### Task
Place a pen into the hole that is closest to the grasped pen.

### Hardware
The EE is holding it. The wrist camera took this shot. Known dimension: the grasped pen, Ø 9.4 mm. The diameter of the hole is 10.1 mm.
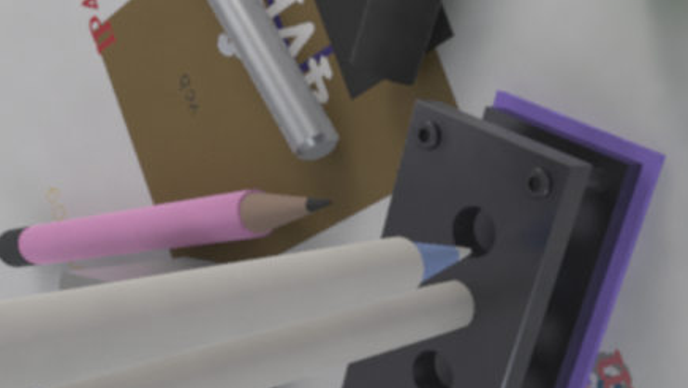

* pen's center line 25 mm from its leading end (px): (379, 270)
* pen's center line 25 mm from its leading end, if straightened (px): (375, 268)
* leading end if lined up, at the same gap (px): (454, 234)
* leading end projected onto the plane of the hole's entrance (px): (487, 247)
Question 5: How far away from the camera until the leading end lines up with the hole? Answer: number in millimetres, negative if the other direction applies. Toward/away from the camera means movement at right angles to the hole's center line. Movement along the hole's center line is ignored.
2.5
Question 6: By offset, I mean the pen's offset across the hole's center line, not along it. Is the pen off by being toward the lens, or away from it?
Toward the lens, 2.5 mm.
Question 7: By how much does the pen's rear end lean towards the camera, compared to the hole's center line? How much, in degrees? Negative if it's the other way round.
2
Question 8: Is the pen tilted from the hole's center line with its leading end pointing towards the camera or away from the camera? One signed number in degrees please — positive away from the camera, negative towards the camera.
2
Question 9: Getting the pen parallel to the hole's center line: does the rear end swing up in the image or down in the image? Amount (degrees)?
1 degree up
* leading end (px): (468, 251)
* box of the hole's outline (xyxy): [452, 205, 495, 258]
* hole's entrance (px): (473, 232)
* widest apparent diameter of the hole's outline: 53 px
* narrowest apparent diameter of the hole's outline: 43 px
